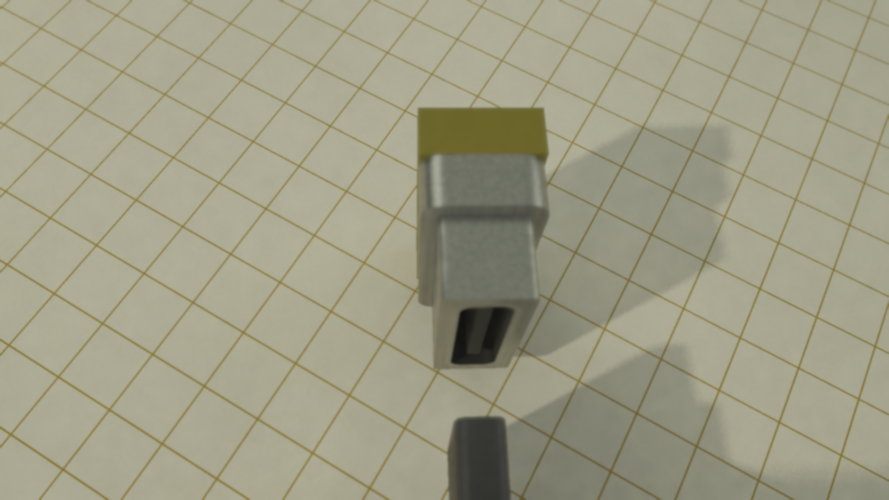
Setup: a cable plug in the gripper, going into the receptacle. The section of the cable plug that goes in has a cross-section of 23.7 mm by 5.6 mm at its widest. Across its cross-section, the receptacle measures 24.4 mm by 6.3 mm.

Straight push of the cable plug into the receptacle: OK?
No. Move the cable plug 1.4 mm to the right and 1.2 mm toward the viewer. Then guide it straight in.

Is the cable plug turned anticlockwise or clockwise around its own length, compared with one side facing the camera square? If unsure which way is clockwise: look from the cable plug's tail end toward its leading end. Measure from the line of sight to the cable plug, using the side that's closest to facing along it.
Clockwise

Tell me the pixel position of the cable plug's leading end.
(473, 435)

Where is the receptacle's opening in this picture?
(479, 339)

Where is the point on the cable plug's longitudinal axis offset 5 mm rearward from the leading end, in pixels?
(475, 478)

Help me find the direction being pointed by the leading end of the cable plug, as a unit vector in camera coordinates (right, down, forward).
[-0.03, -0.91, 0.41]

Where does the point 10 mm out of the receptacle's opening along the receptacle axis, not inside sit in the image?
(483, 419)

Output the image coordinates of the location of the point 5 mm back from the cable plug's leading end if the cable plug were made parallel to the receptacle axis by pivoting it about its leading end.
(475, 478)
